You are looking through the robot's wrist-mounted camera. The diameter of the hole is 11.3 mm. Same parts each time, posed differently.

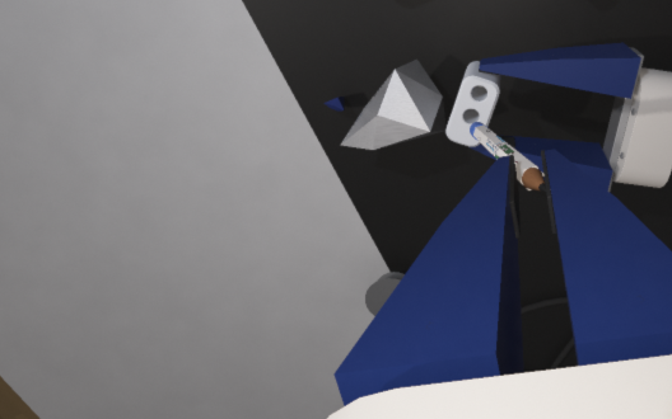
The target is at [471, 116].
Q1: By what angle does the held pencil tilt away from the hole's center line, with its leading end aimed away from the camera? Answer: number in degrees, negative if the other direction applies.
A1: +16
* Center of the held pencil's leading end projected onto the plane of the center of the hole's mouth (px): [479, 117]
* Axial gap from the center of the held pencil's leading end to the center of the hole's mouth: 20 mm

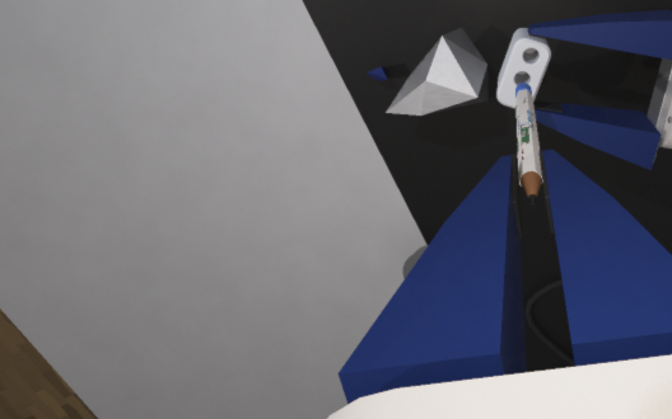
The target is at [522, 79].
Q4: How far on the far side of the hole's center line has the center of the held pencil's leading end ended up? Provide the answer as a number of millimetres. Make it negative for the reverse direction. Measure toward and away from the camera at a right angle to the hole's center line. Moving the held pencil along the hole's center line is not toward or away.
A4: 0
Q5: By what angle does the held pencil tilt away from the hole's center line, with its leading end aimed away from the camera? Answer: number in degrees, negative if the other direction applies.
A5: 0
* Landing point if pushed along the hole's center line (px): [522, 79]
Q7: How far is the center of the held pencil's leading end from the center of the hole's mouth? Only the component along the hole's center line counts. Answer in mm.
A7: Unclear at this size: about 8 to 40 mm. A closer look would settle it.

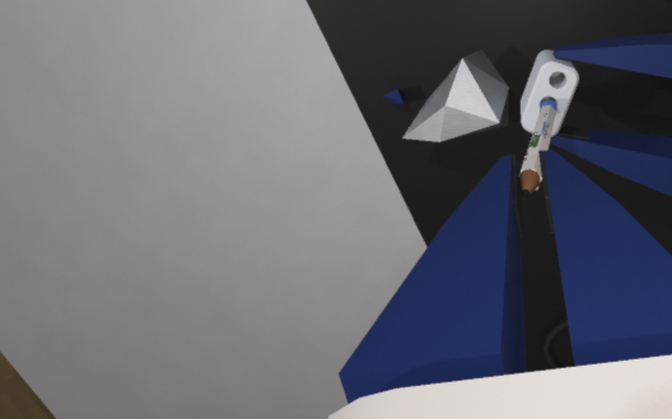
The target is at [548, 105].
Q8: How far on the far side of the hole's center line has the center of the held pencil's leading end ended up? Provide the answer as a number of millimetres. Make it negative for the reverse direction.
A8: 0
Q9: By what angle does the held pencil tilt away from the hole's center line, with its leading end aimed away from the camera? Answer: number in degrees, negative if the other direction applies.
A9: +6
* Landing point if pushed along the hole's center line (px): [548, 105]
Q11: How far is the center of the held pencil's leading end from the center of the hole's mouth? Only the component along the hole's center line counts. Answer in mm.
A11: Unclear at this size: about 0 to 22 mm. A closer look would settle it.

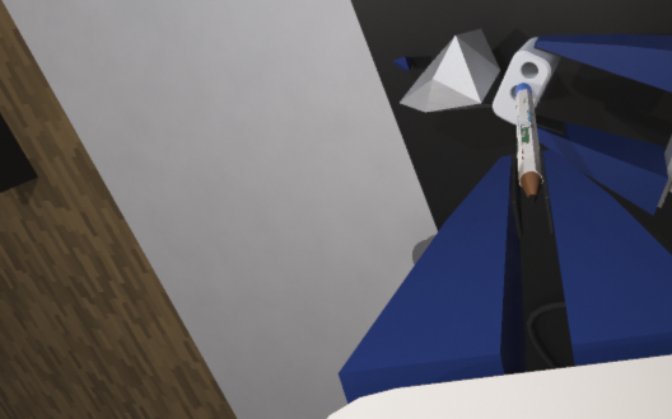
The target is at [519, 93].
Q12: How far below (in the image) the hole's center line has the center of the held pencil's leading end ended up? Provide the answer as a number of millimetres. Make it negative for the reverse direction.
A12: -4
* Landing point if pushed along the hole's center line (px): [523, 89]
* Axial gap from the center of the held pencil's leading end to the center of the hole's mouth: 1 mm

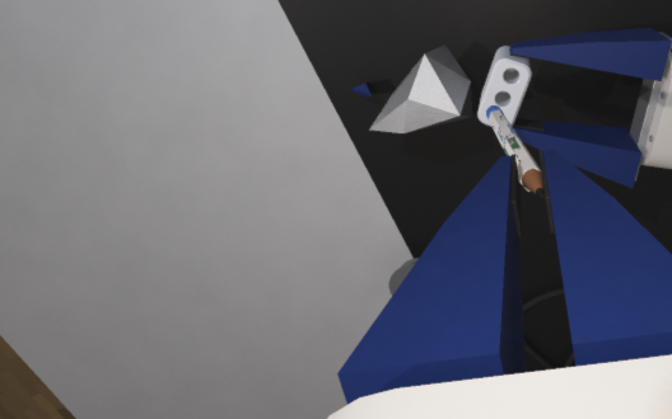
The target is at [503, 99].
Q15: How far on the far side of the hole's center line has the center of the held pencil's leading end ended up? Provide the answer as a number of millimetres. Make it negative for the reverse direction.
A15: +1
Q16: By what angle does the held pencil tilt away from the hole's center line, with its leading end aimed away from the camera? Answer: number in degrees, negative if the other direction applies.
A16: +9
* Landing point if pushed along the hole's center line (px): [494, 100]
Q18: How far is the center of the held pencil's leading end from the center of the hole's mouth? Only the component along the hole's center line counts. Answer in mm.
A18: Unclear at this size: about 8 to 40 mm. A closer look would settle it.

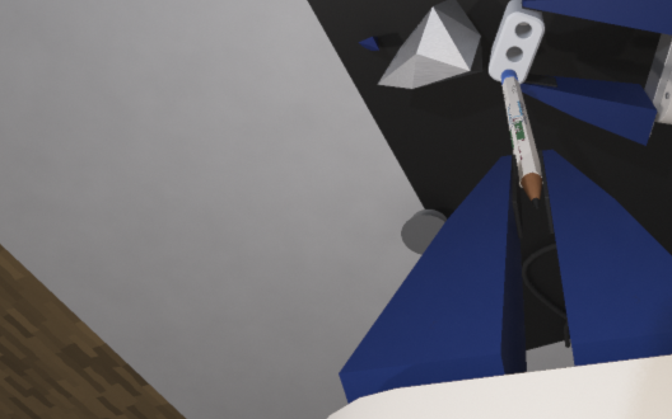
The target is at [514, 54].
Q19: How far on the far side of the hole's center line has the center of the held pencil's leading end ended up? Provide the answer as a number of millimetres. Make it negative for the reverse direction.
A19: +8
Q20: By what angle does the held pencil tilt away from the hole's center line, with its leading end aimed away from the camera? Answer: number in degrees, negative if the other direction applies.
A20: +1
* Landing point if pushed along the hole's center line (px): [509, 65]
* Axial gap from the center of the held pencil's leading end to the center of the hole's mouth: 17 mm

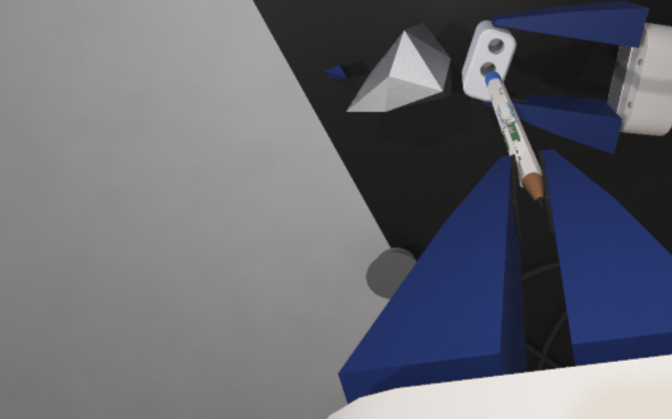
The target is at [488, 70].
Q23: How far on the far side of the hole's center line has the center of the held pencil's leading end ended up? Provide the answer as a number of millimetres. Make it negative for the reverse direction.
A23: -2
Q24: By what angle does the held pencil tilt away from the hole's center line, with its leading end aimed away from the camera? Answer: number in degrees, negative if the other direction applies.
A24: -6
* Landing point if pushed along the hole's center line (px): [489, 66]
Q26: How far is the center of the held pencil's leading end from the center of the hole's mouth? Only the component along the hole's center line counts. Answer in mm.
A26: Unclear at this size: about 14 to 47 mm. A closer look would settle it.

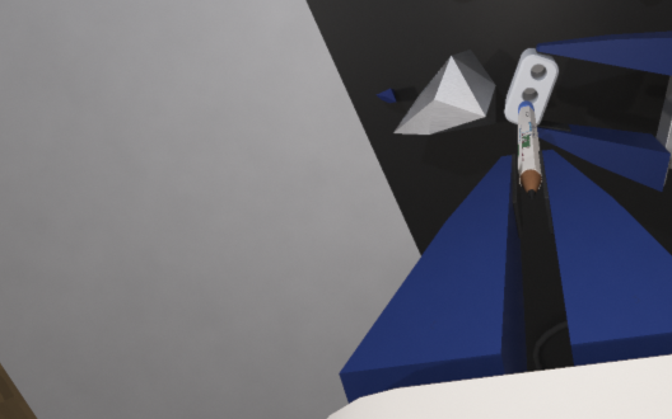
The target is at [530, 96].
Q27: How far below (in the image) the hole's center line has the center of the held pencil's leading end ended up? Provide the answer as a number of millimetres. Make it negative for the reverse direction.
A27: +3
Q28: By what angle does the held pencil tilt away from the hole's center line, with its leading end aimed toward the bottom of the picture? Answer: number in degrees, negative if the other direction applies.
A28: 0
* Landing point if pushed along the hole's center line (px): [525, 100]
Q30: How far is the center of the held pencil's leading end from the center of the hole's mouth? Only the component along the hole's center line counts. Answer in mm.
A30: Unclear from nearly end-on: about 7 to 40 mm. A look from the side would settle it.
